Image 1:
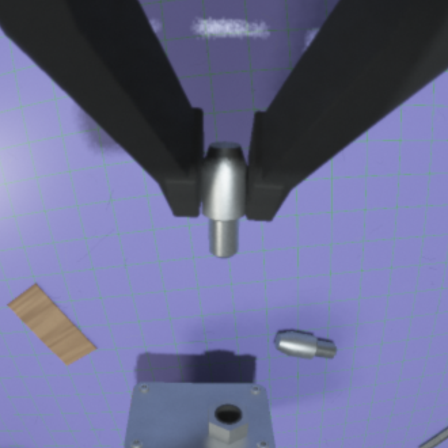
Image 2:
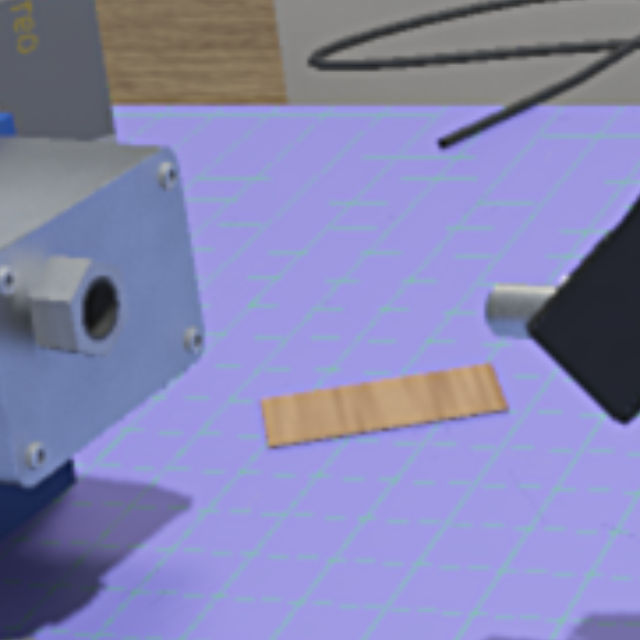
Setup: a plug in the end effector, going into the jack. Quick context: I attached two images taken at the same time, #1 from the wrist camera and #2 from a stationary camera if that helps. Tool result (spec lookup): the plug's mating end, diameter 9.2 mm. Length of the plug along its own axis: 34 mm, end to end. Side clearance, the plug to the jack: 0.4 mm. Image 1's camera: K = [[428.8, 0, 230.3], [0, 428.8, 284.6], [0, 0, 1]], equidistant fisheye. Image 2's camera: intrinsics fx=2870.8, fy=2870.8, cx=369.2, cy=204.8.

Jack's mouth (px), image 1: x=228, y=414
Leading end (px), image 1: x=223, y=253
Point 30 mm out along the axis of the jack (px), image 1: x=232, y=360
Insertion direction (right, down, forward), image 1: [-0.06, 0.86, 0.50]
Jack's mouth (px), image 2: x=100, y=308
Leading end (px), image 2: x=492, y=309
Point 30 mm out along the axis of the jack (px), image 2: x=242, y=322
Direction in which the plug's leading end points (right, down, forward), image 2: [-0.88, -0.03, 0.47]
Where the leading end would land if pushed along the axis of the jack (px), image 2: x=115, y=274
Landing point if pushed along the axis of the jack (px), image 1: x=214, y=421
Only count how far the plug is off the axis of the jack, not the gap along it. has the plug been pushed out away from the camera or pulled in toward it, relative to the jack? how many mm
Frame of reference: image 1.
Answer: pulled in toward the camera, 5 mm
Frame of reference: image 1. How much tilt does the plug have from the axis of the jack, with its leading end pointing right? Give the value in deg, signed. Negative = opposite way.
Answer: 2
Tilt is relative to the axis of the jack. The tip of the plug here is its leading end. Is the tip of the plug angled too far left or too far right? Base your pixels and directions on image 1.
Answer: Too far right
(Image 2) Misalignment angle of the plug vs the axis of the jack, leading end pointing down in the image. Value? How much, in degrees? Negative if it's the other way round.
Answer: 2
